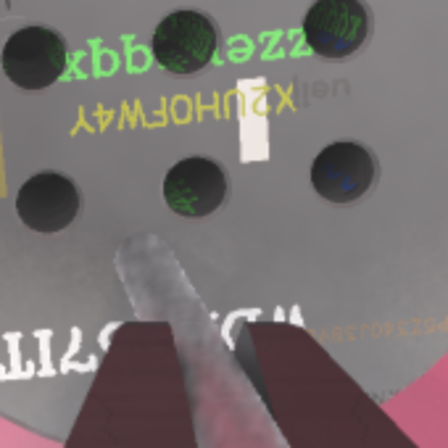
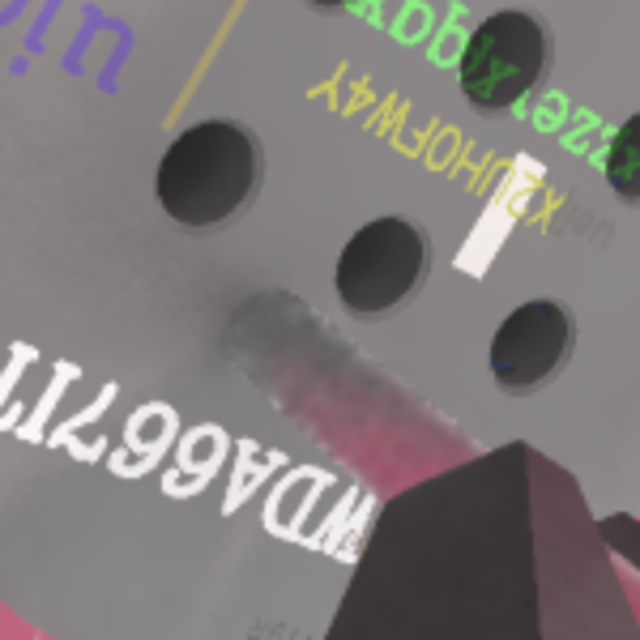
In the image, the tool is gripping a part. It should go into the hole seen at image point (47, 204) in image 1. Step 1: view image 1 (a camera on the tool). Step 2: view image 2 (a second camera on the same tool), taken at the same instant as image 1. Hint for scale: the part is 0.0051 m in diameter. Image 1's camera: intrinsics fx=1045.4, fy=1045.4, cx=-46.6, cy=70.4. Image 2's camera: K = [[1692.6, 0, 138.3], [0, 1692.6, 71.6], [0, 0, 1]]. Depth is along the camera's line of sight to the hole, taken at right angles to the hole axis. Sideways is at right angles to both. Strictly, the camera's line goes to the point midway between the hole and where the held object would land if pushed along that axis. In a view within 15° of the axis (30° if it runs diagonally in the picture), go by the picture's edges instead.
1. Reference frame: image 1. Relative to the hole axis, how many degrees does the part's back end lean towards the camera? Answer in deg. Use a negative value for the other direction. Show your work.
If it were straight, the part would be seen about 22° from end-on
It's seen about 22° from end-on
Its back end leans 22 - 22 = 0°
So: 0
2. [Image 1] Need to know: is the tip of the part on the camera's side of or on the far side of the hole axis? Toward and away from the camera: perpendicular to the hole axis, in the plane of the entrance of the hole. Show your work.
Image 1: tip at (142, 258), hole at (47, 204)
Image 2: tip at (263, 330), hole at (210, 177)
Let g be the gap along the axis, d the offset away from image 1's camera, and s the offset to the right in image 1
s ≈ 6.0 mm
In image 1 it looks 7.0 mm out along the axis: 0.3 g + 0.95 d - 0.1 s = 7.0
In image 2 it looks 7.2 mm out along the axis: 0.58 g + 0.33 d + 0.74 s = 7.2
Solving: g = 0.3 mm, d = 7.9 mm
So: far side
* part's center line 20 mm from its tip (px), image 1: (193, 356)
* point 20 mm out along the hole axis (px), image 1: (73, 288)
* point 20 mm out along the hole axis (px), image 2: (438, 348)
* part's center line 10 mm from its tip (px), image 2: (365, 418)
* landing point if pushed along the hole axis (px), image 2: (262, 328)
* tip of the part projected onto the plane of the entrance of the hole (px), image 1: (142, 258)
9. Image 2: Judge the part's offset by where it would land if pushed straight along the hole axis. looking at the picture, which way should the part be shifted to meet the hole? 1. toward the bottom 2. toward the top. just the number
2
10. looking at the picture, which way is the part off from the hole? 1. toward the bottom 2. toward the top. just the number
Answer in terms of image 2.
1
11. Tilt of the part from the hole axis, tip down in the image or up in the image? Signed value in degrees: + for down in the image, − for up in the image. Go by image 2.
0
